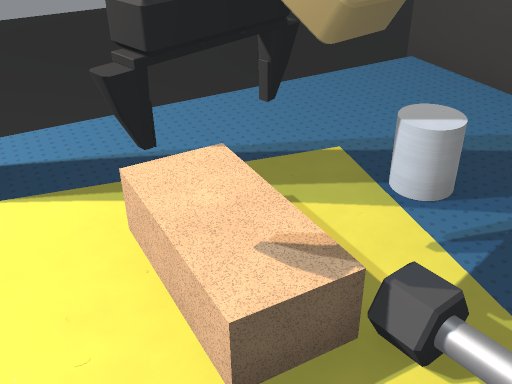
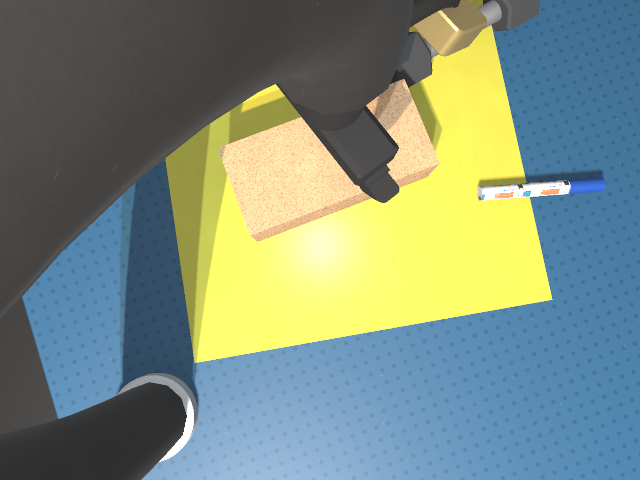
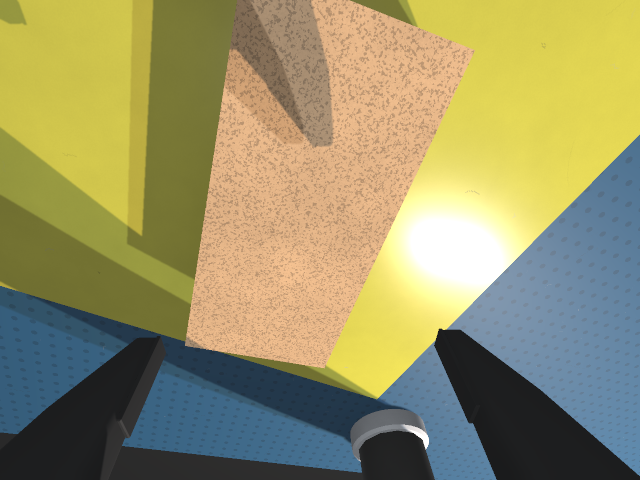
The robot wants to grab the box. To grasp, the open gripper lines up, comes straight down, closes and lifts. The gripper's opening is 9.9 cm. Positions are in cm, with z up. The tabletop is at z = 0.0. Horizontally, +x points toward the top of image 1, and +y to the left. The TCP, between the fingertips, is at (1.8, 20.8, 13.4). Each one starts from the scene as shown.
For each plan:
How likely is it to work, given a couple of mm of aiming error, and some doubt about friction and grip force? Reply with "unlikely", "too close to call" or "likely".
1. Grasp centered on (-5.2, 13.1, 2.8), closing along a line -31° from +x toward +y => unlikely
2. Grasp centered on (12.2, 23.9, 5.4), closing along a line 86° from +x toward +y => unlikely
